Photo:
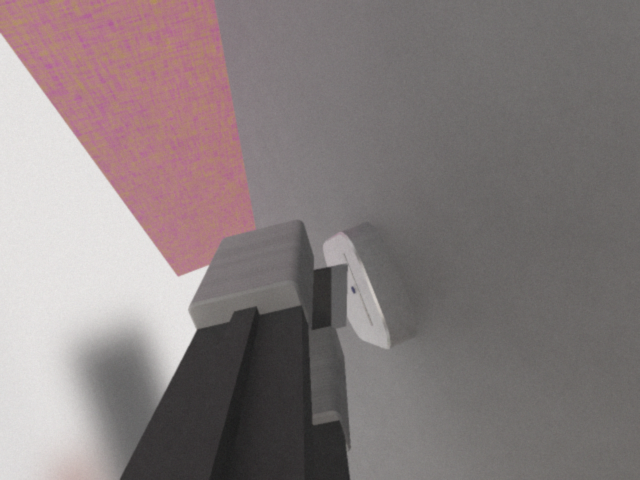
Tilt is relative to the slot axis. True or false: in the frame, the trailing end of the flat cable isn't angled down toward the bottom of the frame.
True
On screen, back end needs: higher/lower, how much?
Lower, 9°
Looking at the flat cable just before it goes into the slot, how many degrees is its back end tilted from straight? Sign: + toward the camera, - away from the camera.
+7°
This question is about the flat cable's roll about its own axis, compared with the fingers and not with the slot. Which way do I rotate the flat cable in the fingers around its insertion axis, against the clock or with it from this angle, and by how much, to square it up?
Against the clock, 11°
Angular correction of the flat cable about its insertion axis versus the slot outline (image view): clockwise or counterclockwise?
counterclockwise
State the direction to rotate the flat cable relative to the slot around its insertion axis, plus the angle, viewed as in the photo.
counterclockwise, 36°
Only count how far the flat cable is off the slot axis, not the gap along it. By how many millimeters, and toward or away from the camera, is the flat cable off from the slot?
4.4 mm toward the camera.
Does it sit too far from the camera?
No.
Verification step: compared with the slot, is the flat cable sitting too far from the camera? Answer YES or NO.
NO
